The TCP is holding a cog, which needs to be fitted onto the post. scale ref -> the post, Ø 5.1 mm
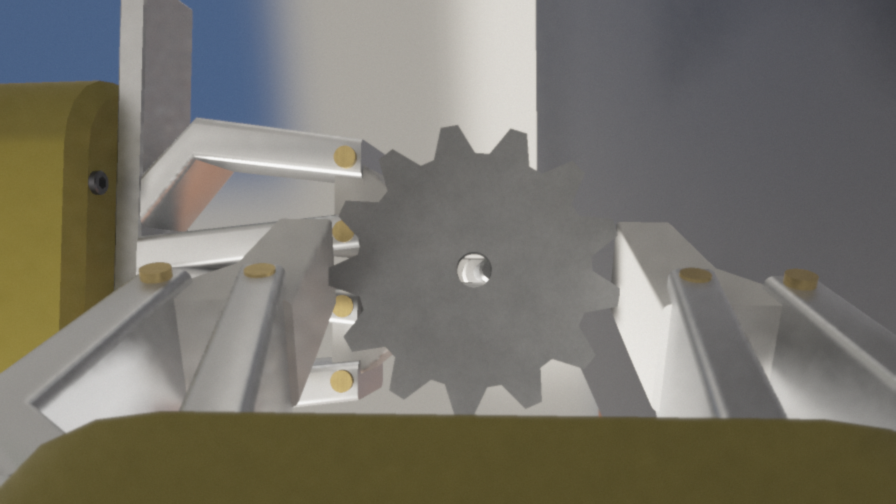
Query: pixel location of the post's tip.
(492, 269)
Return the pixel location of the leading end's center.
(474, 270)
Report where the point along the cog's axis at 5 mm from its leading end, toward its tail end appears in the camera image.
(474, 270)
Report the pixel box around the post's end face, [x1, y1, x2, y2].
[482, 259, 502, 280]
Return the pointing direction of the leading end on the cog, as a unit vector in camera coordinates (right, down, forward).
[0.03, 0.05, 1.00]
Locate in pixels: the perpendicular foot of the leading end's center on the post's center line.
(492, 269)
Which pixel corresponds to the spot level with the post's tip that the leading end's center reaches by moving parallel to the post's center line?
(474, 271)
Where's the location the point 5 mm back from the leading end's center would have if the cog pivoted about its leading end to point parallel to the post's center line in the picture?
(474, 270)
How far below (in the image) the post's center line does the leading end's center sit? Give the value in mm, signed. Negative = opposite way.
0
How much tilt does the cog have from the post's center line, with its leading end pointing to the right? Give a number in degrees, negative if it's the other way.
1
